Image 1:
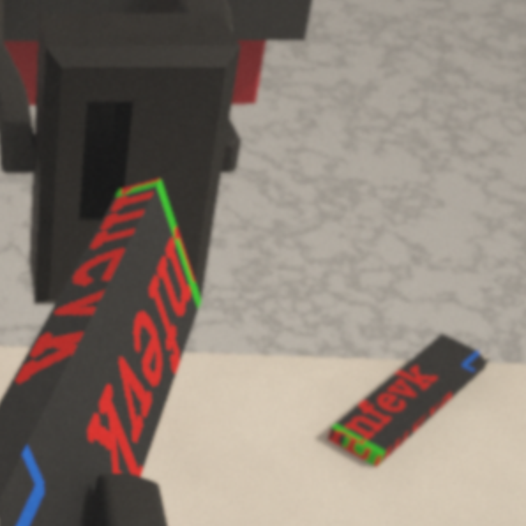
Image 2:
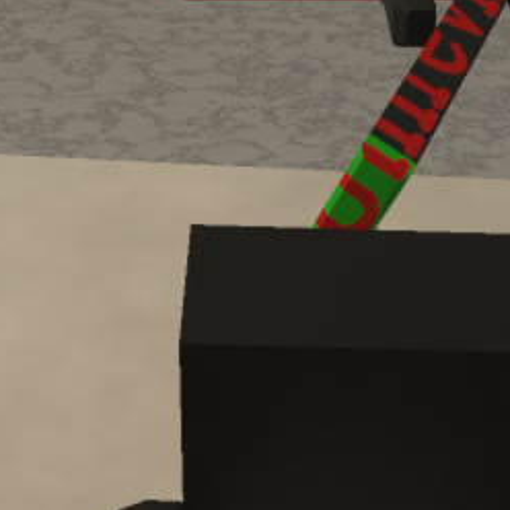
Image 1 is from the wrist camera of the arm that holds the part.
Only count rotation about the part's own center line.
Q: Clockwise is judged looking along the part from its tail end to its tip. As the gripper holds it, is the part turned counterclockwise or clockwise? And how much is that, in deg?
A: counterclockwise, 26°
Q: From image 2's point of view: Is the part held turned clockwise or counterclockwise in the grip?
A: clockwise
